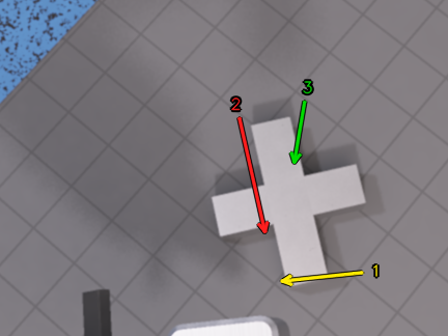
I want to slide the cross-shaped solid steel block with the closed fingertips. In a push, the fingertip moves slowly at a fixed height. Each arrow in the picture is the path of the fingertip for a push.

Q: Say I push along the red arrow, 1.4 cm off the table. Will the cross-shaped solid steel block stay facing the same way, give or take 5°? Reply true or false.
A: false
